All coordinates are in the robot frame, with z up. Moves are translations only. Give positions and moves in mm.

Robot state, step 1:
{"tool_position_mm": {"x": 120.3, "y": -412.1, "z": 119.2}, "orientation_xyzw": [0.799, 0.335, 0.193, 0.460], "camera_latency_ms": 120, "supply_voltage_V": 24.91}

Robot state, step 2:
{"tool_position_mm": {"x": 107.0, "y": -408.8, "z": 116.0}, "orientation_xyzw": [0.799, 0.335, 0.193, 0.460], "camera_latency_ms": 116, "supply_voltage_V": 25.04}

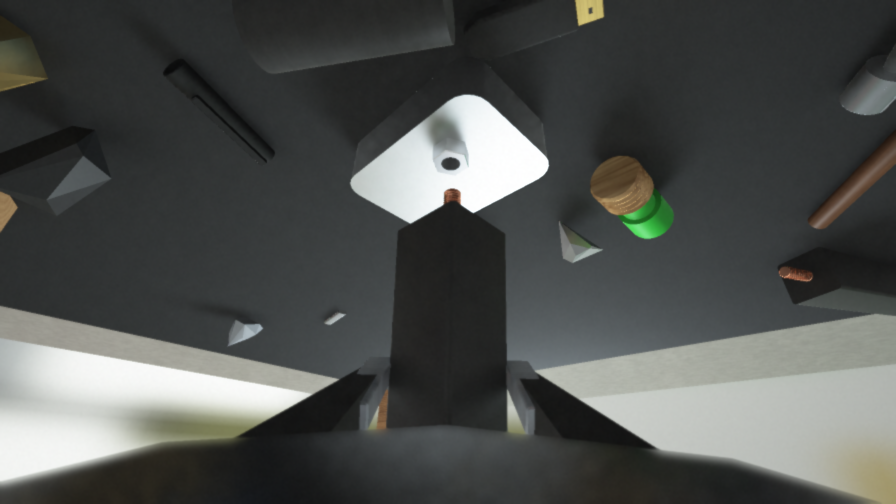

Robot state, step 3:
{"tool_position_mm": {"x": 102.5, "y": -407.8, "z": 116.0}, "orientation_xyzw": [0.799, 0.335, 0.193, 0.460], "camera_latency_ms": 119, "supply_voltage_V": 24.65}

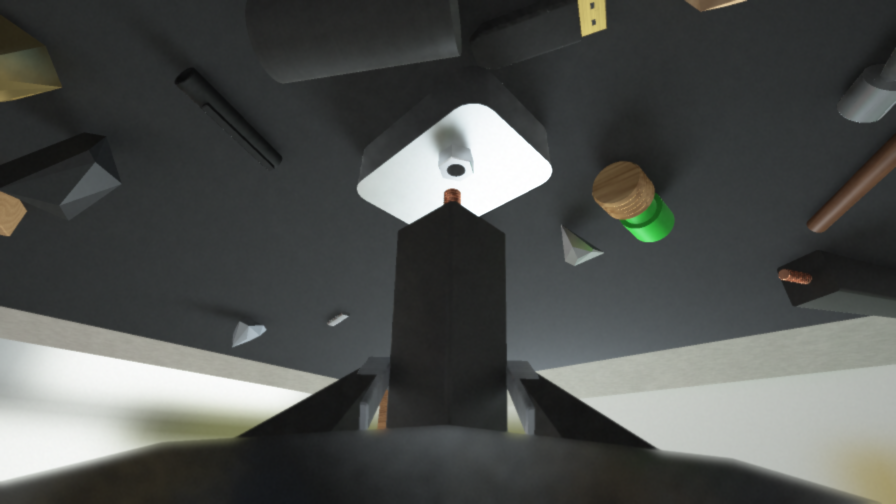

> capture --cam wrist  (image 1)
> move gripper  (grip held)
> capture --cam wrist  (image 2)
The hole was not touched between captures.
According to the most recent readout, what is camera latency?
119 ms
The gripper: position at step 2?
{"x": 107.0, "y": -408.8, "z": 116.0}
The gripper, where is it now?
{"x": 102.5, "y": -407.8, "z": 116.0}
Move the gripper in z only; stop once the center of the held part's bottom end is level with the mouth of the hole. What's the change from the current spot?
{"x": 0.0, "y": 0.0, "z": -11.0}
